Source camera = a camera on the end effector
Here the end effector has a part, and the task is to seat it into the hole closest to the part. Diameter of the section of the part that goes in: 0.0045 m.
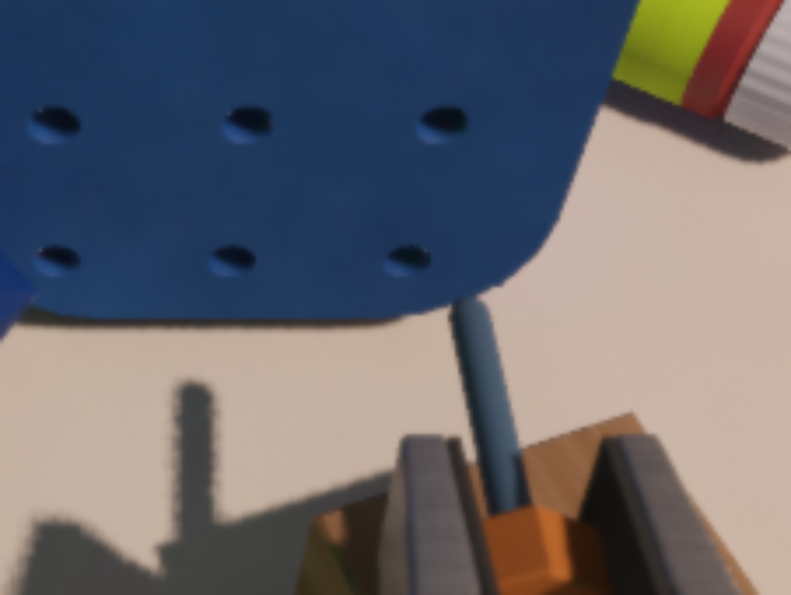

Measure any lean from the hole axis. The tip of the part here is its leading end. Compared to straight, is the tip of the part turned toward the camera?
No
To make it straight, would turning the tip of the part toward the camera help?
Yes
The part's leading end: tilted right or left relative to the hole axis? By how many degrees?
Left, 1 degree
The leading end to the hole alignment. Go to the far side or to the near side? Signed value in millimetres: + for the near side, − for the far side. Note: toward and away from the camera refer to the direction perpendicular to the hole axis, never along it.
5
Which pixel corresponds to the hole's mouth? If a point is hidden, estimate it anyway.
(442, 125)
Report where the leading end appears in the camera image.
(466, 301)
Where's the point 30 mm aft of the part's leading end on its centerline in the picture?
(514, 529)
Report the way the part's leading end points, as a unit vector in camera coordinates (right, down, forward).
[0.00, -0.77, 0.64]
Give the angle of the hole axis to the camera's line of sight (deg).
47 degrees
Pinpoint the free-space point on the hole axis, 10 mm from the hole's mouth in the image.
(454, 189)
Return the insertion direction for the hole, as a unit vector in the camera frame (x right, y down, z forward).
[0.00, -0.81, 0.59]
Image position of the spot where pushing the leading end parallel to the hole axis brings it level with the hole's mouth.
(439, 156)
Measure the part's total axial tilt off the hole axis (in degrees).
4 degrees
